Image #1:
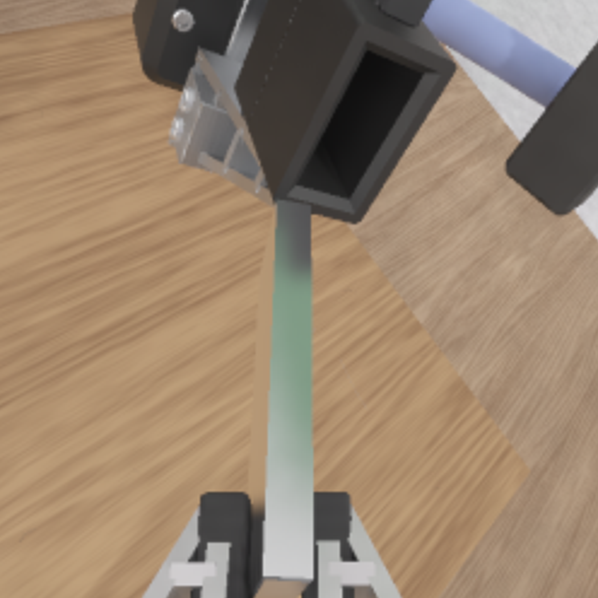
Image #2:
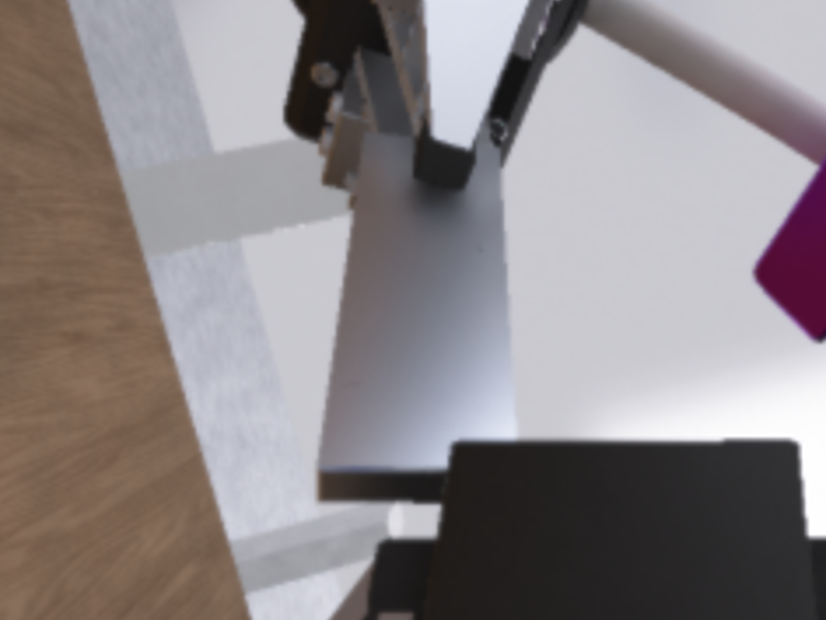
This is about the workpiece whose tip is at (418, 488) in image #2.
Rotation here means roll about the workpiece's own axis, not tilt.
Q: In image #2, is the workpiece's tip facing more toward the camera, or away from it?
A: Toward
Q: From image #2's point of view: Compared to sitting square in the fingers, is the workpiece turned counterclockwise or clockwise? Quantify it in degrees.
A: Counterclockwise, 12 deg
